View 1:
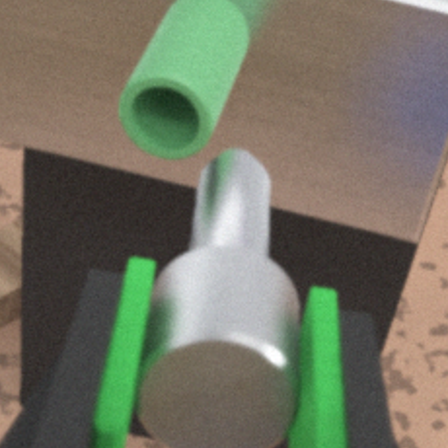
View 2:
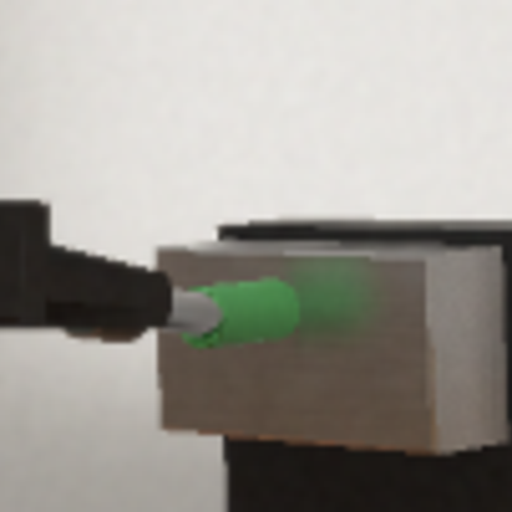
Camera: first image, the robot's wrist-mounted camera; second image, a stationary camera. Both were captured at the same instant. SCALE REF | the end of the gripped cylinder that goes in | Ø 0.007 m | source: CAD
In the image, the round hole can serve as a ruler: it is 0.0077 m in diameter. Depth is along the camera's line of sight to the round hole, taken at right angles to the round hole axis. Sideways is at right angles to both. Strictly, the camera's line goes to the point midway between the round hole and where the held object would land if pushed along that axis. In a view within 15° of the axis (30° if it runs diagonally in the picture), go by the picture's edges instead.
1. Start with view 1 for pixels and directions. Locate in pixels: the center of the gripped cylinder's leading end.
(236, 167)
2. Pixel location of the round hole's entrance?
(164, 119)
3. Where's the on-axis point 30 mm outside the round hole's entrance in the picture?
(81, 289)
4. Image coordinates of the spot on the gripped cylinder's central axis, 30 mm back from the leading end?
(222, 332)
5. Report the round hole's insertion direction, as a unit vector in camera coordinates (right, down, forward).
[0.19, -0.67, 0.71]
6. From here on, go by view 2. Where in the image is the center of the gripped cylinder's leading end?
(211, 315)
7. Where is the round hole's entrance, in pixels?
(198, 318)
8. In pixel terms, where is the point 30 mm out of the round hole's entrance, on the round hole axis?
(80, 333)
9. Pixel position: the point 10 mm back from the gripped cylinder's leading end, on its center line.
(179, 311)
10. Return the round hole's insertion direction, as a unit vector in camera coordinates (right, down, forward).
[0.77, -0.04, 0.64]
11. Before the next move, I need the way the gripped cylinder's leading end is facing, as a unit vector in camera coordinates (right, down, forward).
[0.67, 0.11, 0.74]
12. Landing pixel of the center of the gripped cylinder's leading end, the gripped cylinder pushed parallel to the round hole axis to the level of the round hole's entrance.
(241, 311)
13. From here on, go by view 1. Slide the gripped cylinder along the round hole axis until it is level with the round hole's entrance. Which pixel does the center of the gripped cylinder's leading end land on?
(250, 127)
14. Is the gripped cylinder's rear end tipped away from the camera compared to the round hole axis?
no
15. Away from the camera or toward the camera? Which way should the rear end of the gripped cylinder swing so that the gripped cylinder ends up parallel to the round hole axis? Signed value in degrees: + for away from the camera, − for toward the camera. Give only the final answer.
10
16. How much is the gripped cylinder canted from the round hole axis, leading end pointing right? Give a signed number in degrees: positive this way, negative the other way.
-6
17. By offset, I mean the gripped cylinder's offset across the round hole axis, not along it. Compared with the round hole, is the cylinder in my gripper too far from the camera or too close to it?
It's too close to the camera.
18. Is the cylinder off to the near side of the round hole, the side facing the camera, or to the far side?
near
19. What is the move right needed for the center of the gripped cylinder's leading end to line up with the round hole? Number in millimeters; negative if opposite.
-8.8
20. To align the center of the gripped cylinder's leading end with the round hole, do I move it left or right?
left
